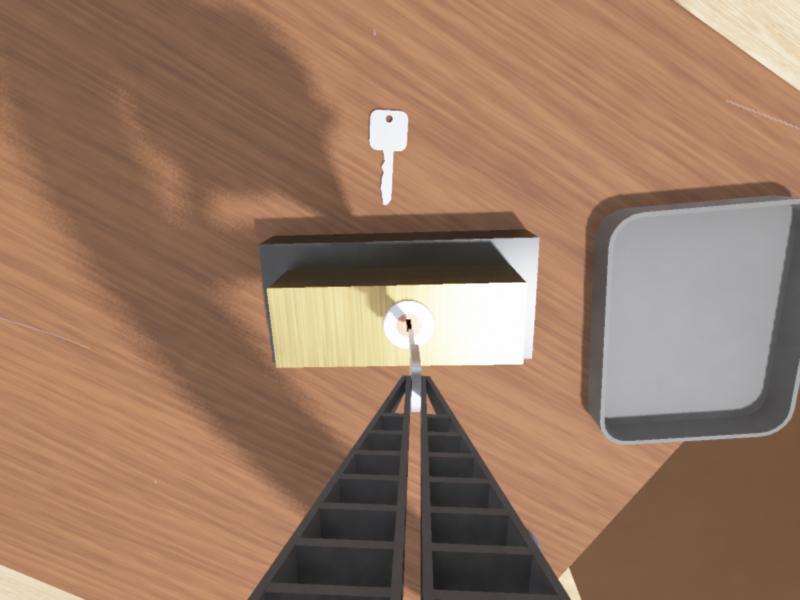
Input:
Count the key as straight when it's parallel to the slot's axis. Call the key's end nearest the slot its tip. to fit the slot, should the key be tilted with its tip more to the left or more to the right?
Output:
right
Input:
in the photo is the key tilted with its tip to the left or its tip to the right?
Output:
left
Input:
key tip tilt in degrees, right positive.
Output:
-2.5
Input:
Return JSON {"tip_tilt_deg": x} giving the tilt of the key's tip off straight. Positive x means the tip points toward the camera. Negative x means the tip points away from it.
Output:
{"tip_tilt_deg": 2.2}
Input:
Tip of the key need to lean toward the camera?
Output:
No
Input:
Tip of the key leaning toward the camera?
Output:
Yes
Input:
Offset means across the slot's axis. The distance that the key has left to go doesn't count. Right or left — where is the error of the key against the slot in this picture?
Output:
Right
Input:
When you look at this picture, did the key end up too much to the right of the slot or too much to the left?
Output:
right
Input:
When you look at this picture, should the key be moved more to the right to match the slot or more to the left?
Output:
left
